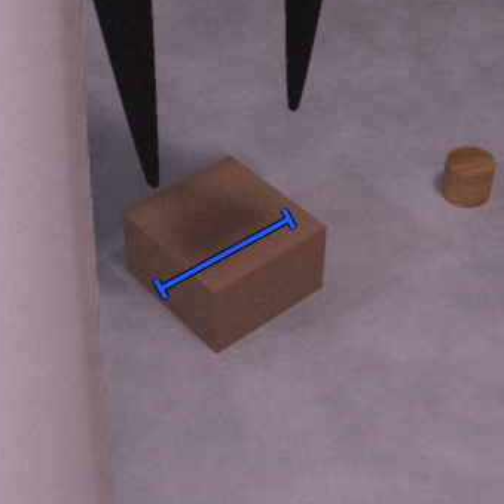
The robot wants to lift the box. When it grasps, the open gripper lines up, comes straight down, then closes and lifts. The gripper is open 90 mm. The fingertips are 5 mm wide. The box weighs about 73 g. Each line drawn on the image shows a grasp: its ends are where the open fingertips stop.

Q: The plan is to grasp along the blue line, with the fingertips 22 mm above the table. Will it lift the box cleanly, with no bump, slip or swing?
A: Yes
